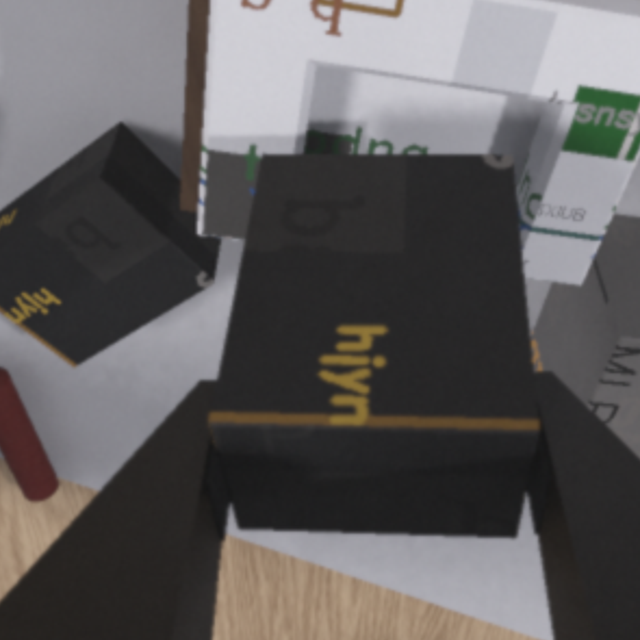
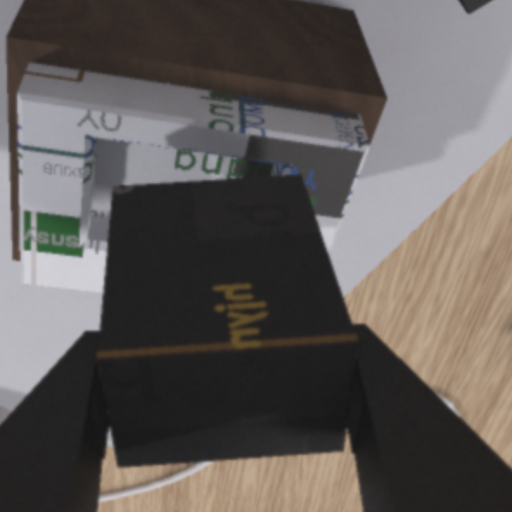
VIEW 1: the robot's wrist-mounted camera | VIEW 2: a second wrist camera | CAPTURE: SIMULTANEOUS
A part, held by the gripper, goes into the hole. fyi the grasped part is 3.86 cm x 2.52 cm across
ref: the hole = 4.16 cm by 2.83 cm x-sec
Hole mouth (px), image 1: (423, 164)
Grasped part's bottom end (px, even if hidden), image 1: (387, 215)
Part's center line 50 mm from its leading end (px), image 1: (374, 472)
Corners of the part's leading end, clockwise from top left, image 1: (265, 154), (509, 155), (496, 269), (281, 266)
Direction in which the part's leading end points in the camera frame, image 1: [0.06, -0.76, 0.65]
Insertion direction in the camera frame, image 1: [0.00, -0.69, 0.72]
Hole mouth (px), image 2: (180, 207)
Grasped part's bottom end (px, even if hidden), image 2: (209, 231)
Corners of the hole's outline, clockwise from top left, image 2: (92, 141), (283, 168), (256, 265), (86, 243)
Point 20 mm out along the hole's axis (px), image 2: (177, 264)
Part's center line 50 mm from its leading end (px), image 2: (228, 400)
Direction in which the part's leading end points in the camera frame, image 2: [-0.06, -0.62, 0.78]
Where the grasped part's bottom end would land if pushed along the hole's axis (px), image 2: (209, 199)
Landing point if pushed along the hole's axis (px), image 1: (385, 176)
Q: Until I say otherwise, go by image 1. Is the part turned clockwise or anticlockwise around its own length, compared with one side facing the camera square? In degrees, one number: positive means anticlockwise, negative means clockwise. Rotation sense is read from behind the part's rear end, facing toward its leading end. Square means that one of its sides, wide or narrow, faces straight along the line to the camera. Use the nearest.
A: 3
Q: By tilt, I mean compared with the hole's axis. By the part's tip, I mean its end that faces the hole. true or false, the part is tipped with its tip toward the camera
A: true
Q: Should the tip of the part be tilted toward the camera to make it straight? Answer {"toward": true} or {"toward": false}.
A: {"toward": false}
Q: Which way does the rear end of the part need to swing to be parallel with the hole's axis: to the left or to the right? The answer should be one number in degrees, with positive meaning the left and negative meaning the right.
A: -4
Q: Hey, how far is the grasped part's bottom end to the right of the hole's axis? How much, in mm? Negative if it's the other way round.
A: -7
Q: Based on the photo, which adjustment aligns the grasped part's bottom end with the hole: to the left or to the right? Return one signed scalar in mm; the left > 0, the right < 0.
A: -7
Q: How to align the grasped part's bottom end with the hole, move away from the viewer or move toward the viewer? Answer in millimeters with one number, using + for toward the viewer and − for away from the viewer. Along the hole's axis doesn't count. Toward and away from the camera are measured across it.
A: 2
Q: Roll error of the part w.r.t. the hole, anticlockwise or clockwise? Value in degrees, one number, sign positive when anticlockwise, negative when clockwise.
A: 12
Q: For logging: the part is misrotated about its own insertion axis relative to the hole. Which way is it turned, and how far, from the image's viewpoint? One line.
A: counterclockwise 12 degrees
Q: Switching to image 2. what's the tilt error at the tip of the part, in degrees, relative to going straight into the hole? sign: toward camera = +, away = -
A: -5°
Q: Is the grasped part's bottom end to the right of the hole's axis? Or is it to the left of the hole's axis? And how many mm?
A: Right, 7 mm
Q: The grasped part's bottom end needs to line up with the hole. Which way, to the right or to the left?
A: Left
